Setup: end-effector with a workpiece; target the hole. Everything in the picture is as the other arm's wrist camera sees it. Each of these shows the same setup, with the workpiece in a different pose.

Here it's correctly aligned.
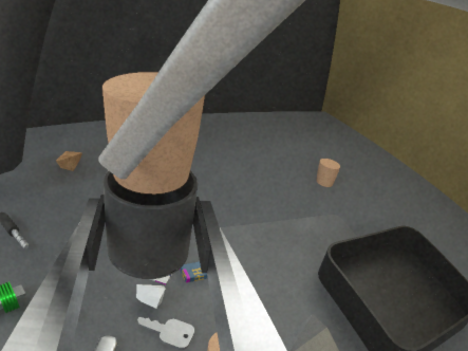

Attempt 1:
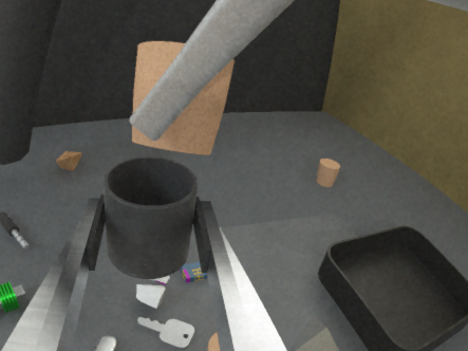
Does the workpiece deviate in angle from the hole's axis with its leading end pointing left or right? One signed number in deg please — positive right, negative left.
-6.1
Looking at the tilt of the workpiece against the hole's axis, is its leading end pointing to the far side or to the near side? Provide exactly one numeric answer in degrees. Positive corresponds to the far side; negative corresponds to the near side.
-22.7
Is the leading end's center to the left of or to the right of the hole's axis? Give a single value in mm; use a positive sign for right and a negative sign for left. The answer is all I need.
6.1
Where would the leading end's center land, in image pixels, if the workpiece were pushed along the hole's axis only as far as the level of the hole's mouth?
(168, 182)
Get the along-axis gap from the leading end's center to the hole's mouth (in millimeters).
13.5 mm

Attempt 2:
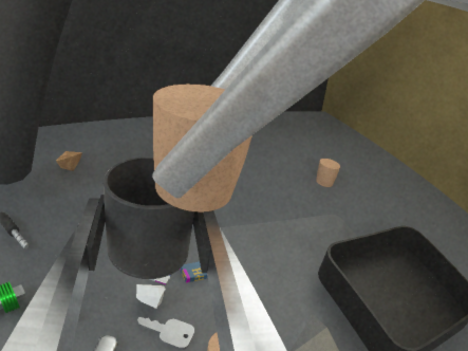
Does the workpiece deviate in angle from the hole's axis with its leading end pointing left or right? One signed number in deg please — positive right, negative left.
-1.7
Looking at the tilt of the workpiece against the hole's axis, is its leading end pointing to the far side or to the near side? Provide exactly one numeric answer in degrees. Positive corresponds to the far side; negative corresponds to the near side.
0.5
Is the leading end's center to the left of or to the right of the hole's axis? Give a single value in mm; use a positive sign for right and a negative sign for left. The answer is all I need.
14.4
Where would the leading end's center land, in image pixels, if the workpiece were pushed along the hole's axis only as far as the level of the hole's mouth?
(193, 189)
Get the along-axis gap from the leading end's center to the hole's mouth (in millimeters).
0.9 mm

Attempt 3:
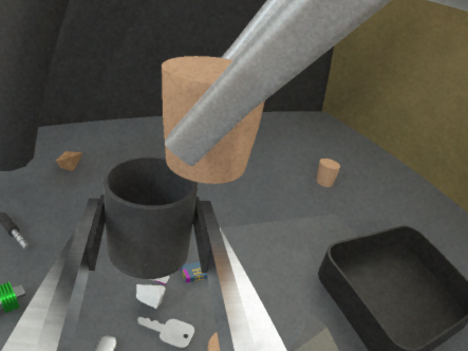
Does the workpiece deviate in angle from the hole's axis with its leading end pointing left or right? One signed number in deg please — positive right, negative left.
0.2
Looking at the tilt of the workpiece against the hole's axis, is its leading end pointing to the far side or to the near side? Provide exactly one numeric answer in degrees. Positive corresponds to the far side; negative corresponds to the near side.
0.0
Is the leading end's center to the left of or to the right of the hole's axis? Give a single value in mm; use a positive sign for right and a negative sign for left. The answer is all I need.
17.3
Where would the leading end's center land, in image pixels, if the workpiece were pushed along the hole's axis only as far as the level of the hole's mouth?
(202, 188)
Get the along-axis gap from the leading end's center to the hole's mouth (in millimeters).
10.4 mm

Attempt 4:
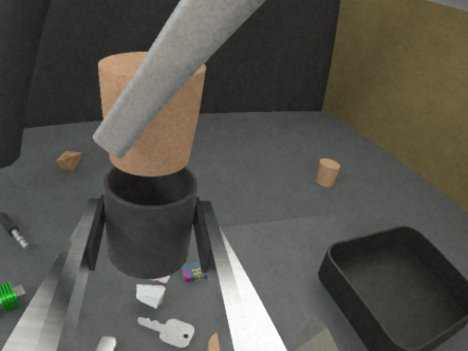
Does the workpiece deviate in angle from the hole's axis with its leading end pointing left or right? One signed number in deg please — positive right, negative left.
0.0
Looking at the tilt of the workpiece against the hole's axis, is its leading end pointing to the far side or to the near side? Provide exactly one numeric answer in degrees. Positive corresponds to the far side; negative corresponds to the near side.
0.0
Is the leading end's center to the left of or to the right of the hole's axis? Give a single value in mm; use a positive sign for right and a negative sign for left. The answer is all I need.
-0.8
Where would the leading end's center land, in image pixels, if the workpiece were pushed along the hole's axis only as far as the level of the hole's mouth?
(148, 182)
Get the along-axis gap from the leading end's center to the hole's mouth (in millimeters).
10.4 mm

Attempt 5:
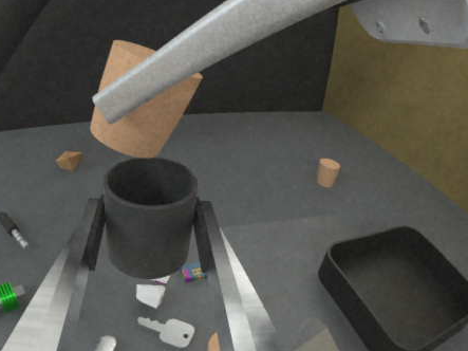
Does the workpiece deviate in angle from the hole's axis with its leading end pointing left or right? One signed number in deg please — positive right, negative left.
-20.6
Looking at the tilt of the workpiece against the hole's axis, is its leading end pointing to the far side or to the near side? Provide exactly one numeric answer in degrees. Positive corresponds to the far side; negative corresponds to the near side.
-4.3
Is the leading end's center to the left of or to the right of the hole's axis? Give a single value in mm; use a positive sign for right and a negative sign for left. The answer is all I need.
-8.8
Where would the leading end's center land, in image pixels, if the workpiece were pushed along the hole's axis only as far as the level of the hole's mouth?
(125, 165)
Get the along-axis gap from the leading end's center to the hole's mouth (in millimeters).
11.0 mm
